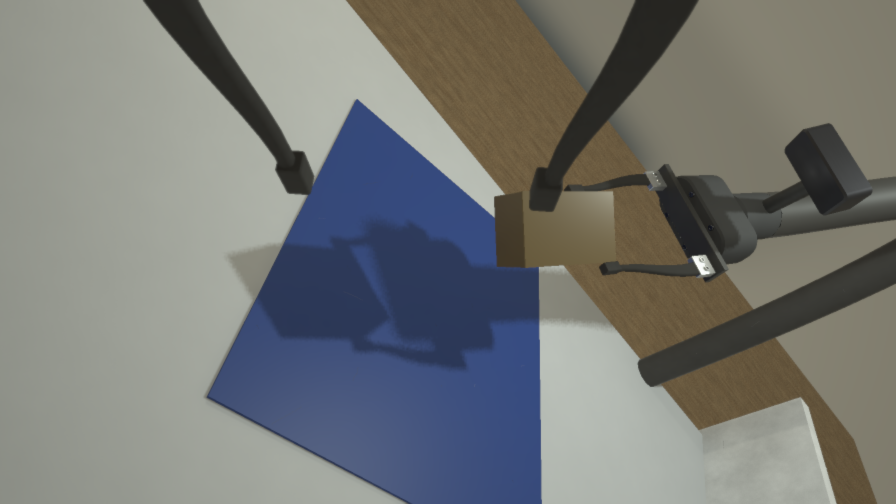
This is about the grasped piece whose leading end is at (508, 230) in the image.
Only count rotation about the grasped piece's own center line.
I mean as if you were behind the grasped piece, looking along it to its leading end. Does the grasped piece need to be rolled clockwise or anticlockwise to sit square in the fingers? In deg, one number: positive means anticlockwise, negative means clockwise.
-30
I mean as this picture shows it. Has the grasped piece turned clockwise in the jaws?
Yes
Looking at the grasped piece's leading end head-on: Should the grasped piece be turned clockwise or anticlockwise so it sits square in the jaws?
Anticlockwise
